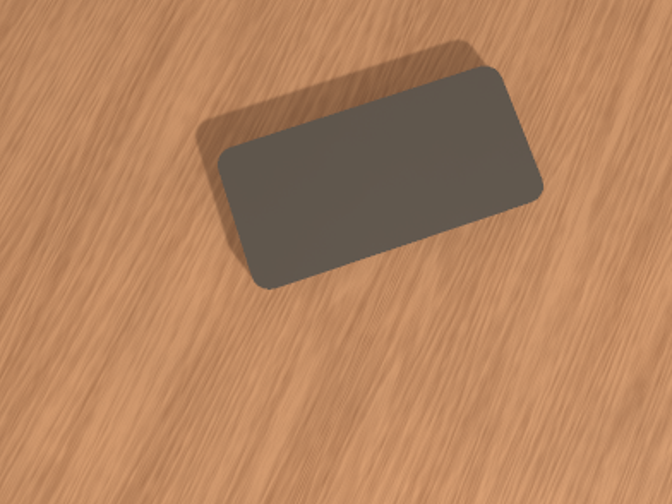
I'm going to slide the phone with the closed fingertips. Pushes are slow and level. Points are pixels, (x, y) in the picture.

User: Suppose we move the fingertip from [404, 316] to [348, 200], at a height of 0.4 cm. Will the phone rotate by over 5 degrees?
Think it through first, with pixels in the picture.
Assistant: In the picture, it goes mostly up.
The center of mass is at [379, 175].
The push's line passes left of the center of mass.
Pushing up, left of the center of mass, turns it clockwise.
Answer: Yes
